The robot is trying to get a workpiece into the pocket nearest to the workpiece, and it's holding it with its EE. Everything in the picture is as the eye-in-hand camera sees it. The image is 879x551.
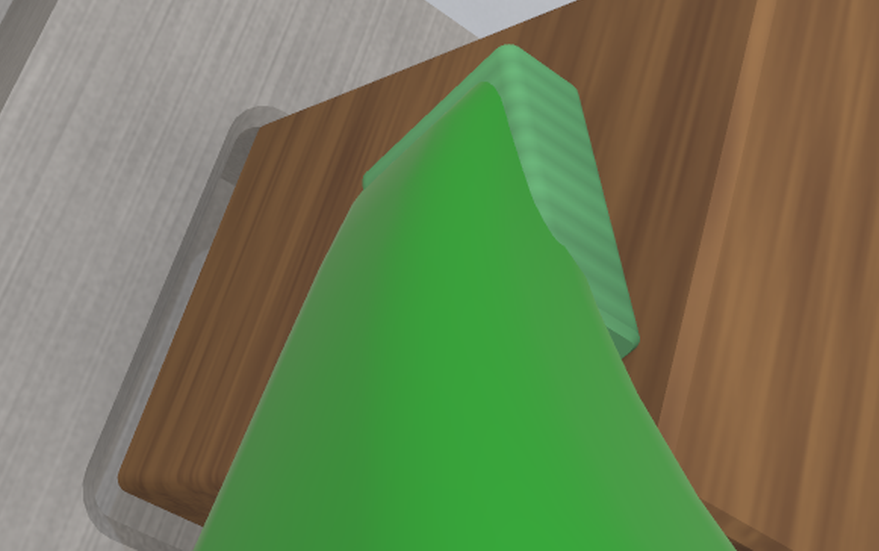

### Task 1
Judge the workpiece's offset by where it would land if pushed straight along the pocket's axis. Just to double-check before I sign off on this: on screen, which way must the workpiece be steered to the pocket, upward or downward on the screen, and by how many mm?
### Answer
Downward, 1.2 mm
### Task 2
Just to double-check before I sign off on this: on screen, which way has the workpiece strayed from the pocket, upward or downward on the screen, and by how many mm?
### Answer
Upward, 1.2 mm
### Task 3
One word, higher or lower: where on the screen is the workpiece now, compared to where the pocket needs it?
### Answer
higher
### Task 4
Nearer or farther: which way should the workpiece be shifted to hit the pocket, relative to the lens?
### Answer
Farther
